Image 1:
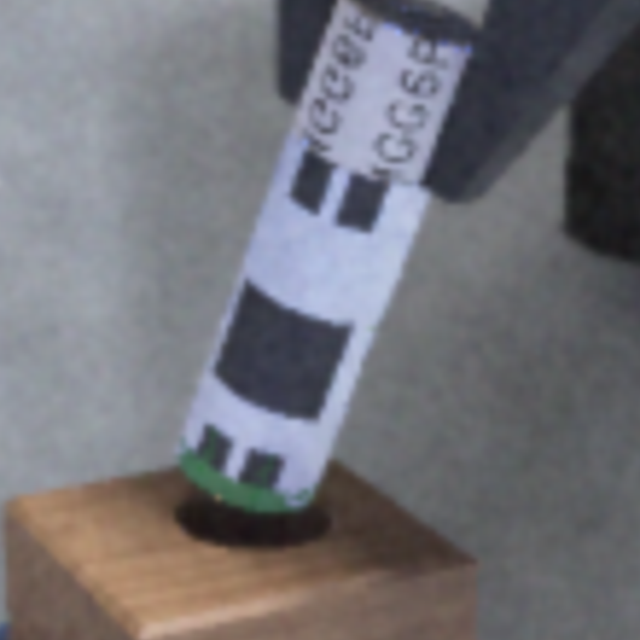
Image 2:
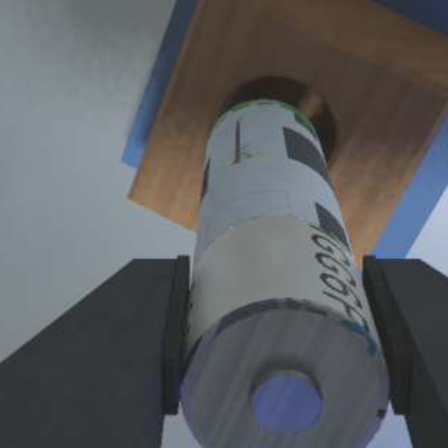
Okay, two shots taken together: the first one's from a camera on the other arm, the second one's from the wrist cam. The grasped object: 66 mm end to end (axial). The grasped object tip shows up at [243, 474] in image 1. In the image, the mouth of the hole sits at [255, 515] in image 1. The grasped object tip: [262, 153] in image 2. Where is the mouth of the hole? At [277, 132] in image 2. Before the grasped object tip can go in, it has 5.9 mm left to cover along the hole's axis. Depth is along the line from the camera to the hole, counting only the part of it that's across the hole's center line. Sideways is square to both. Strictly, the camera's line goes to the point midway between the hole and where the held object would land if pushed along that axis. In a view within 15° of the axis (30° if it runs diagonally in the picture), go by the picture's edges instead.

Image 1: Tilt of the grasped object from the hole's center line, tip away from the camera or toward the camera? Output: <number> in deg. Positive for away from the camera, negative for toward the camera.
6

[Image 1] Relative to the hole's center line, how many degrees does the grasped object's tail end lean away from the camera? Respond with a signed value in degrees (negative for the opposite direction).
-6

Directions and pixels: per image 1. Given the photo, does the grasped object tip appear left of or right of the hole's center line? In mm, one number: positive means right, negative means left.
-1

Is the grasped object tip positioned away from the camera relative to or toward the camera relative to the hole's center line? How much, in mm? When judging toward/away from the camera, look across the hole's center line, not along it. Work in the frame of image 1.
0 mm

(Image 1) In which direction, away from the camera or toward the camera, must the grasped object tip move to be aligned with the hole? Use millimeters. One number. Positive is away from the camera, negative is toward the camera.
0

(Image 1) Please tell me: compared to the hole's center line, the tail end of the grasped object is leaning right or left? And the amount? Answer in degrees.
Right, 18°

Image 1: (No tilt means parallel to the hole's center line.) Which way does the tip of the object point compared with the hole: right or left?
Left

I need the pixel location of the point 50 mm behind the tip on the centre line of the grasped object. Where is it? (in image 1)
[373, 125]

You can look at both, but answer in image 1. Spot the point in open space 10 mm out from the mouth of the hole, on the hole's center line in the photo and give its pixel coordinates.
[255, 444]

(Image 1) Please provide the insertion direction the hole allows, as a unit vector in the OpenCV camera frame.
[-0.02, 0.97, 0.25]

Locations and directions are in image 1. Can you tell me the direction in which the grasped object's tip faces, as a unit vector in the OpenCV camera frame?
[-0.34, 0.89, 0.31]

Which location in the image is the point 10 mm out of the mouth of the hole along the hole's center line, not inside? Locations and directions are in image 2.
[261, 158]

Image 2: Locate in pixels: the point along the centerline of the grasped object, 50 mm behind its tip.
[277, 309]

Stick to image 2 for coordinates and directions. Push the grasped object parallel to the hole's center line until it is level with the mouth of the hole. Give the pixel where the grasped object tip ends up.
[272, 138]

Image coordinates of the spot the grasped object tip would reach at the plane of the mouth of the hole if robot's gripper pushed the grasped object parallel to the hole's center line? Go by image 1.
[244, 516]

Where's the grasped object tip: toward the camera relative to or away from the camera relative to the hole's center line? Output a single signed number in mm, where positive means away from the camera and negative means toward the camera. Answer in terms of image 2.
1
